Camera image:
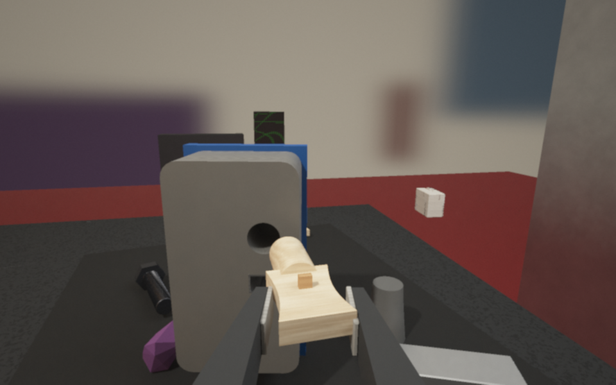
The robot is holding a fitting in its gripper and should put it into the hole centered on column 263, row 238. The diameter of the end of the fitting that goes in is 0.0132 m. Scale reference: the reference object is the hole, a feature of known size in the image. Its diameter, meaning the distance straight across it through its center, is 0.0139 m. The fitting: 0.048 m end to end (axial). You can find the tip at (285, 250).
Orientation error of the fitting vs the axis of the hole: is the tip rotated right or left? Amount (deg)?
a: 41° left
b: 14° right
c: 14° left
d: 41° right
c
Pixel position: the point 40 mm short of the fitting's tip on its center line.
(311, 310)
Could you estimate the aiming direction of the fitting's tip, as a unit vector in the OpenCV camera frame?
[-0.23, -0.23, 0.95]
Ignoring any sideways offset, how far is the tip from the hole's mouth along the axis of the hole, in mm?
10.6 mm
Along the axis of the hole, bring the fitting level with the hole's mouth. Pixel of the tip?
(287, 239)
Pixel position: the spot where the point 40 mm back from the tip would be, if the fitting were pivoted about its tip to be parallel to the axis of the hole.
(274, 310)
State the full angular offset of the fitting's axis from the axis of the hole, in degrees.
14°
